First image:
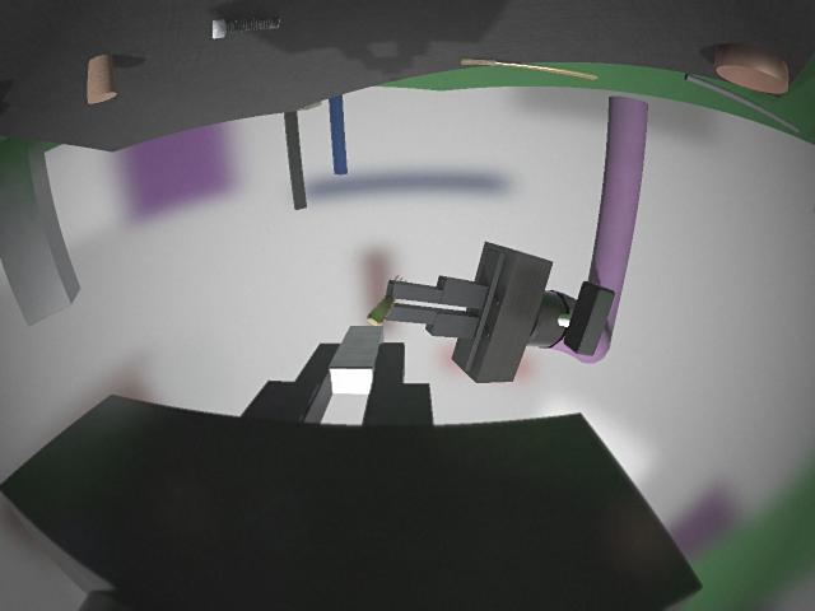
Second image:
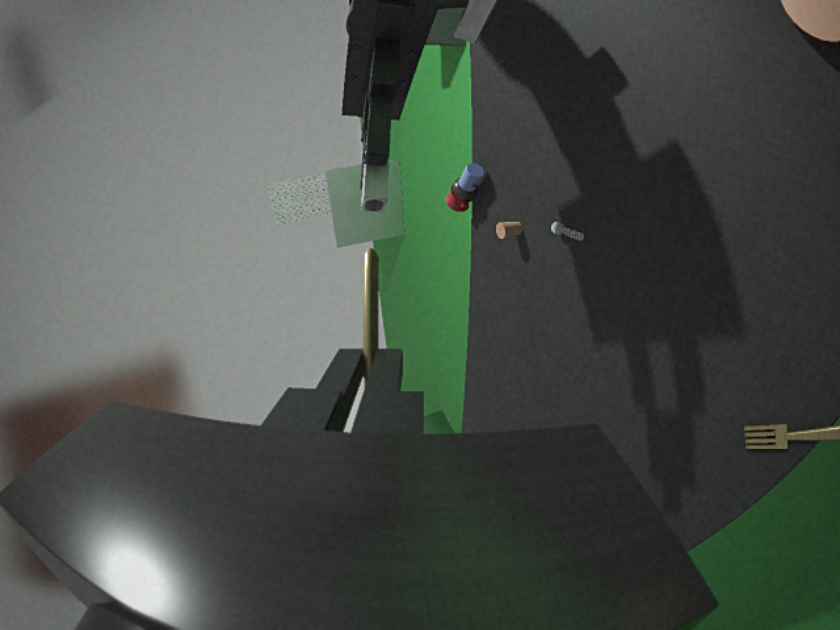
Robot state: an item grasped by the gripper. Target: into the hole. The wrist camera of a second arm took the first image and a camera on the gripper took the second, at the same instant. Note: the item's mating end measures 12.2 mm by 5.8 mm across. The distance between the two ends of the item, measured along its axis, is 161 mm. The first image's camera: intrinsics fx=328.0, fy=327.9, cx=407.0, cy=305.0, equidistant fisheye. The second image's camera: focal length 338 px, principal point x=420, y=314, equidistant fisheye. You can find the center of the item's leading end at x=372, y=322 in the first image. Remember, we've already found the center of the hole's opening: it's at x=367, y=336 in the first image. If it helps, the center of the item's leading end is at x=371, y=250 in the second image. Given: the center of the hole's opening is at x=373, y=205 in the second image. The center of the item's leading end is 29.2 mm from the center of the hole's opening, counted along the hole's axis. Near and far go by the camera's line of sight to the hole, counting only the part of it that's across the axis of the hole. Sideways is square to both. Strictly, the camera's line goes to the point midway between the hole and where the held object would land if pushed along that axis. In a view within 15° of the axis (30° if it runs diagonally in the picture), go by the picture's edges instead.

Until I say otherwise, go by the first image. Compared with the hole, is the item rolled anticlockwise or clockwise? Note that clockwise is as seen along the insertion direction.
anticlockwise
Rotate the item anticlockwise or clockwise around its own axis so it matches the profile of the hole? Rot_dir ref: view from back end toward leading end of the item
clockwise
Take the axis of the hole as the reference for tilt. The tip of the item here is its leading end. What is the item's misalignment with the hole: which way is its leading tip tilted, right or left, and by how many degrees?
Left, 6.3 degrees
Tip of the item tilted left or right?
Left
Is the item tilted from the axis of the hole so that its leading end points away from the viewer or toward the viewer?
away
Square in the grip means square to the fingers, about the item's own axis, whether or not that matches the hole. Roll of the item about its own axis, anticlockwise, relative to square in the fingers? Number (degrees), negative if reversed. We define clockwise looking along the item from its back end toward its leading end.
18.7
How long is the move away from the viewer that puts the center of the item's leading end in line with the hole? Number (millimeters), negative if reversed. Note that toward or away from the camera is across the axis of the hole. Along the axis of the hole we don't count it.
-0.1
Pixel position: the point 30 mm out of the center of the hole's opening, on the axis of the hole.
x=372, y=321
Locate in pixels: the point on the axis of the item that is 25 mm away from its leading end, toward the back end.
x=380, y=312
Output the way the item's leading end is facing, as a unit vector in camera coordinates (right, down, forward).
[-0.13, 0.26, -0.96]
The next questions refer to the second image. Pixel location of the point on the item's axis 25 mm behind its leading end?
x=371, y=291
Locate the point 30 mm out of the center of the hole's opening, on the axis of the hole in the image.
x=372, y=252
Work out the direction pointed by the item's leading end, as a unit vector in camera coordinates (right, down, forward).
[-0.03, -0.97, 0.22]
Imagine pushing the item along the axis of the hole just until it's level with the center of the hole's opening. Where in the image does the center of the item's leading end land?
x=373, y=205
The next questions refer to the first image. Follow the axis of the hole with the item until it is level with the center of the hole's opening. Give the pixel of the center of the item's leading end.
x=367, y=337
